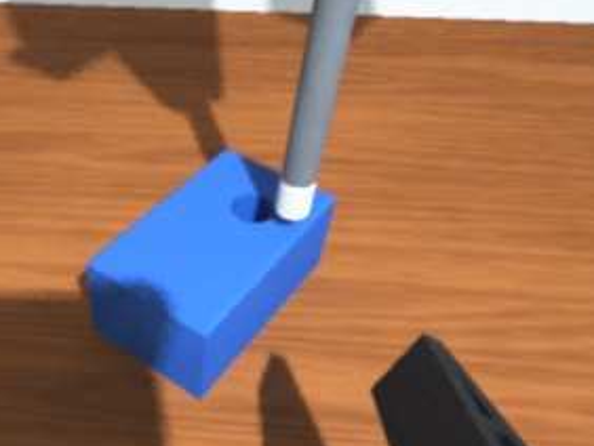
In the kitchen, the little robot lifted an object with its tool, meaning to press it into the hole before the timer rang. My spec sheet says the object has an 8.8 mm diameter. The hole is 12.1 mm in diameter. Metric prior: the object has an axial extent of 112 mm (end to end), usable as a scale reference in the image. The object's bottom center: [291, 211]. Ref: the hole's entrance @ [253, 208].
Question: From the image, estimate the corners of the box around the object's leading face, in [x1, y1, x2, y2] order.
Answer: [278, 202, 304, 219]
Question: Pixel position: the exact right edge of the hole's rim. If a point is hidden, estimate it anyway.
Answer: [275, 211]
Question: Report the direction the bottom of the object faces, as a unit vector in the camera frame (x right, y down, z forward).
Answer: [0.00, 0.70, 0.71]
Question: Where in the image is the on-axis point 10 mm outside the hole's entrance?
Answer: [257, 180]
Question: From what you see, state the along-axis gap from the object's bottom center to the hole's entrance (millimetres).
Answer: 4.8
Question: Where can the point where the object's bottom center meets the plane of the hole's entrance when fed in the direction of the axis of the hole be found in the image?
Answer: [288, 224]
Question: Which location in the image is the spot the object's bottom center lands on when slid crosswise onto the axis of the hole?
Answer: [255, 194]
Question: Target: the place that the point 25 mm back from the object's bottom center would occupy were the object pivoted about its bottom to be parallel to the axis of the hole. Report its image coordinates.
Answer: [307, 131]
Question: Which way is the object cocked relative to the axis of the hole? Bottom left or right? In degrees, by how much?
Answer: 0.2° left
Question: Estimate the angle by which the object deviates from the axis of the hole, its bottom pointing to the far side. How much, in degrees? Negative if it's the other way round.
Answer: 0.3
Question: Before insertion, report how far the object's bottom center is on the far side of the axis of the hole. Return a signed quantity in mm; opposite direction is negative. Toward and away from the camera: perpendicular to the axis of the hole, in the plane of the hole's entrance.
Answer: -4.3
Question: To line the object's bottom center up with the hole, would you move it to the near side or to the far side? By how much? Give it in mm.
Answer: 4.3 mm to the far side
